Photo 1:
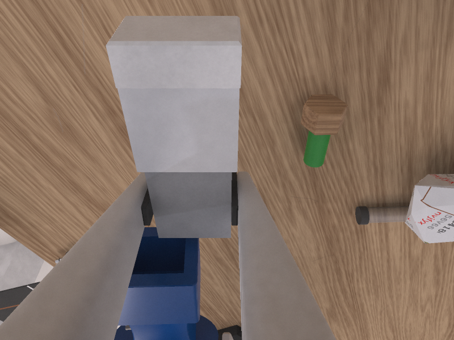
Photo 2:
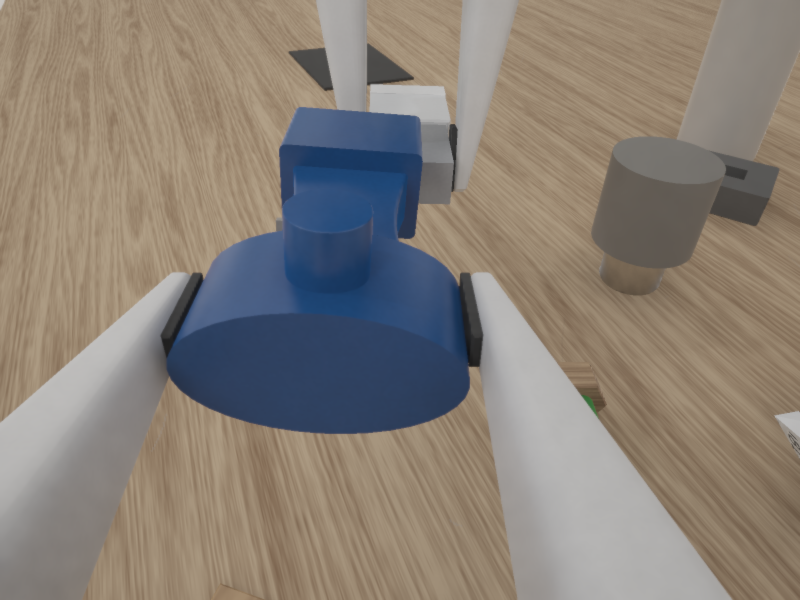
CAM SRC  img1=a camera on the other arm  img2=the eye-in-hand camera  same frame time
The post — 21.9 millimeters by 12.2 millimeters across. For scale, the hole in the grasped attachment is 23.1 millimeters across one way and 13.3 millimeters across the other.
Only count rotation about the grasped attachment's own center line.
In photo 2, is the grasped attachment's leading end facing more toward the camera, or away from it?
away
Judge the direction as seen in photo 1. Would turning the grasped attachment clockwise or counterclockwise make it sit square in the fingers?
clockwise
